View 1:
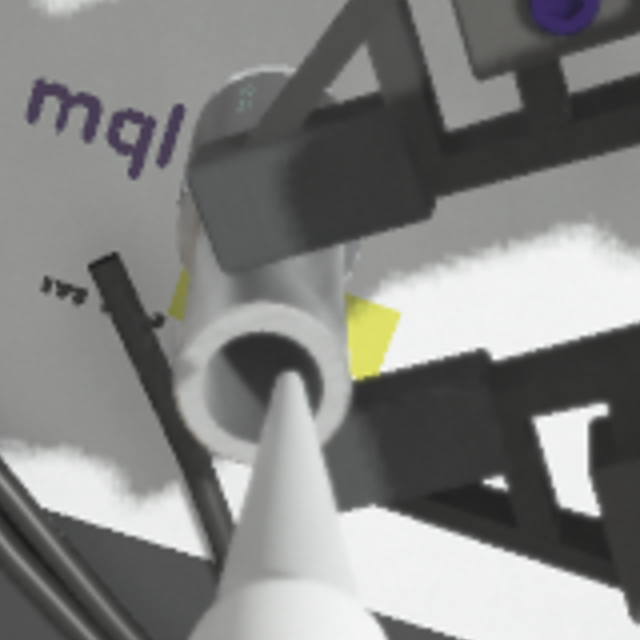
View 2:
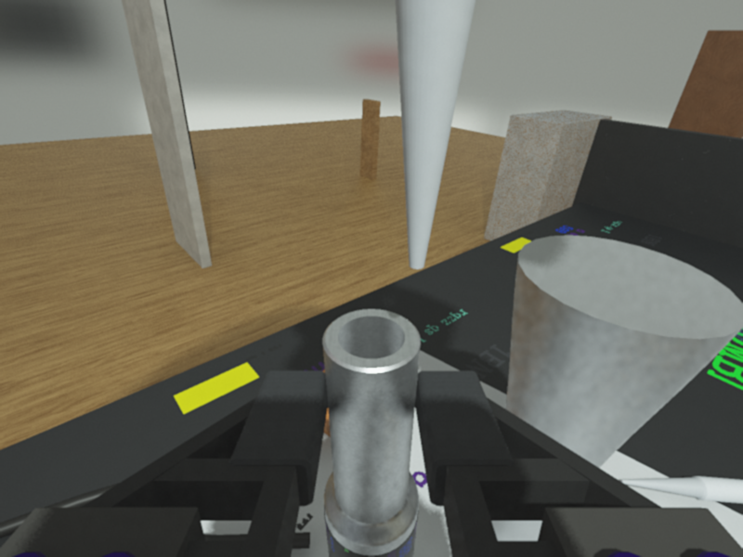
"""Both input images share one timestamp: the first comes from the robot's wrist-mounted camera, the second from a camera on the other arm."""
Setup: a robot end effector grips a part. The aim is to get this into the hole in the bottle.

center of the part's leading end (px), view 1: (289,383)
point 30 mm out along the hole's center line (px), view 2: (372,133)
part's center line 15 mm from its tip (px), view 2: (425,141)
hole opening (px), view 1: (262,388)
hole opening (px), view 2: (371,335)
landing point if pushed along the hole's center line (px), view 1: (289,313)
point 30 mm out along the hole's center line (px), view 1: (255,559)
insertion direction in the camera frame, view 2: [0.00, 0.86, 0.51]
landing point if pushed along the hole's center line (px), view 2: (410,354)
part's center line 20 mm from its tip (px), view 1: (288,503)
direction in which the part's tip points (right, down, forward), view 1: [0.01, -0.46, 0.89]

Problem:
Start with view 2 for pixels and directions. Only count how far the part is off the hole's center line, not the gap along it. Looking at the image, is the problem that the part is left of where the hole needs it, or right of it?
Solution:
It's right of it.

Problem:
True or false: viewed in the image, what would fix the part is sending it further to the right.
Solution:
False
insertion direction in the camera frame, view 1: [0.01, -0.46, 0.89]

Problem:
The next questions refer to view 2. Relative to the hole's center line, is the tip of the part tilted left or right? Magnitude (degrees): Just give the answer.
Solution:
0 degrees
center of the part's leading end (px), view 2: (416,265)

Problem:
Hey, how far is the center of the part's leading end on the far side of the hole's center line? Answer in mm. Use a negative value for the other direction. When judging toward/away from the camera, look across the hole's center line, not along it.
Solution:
-4.0

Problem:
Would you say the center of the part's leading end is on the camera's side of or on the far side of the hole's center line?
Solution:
camera's side

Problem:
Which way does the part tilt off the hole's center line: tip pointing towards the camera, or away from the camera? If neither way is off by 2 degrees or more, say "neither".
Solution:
neither
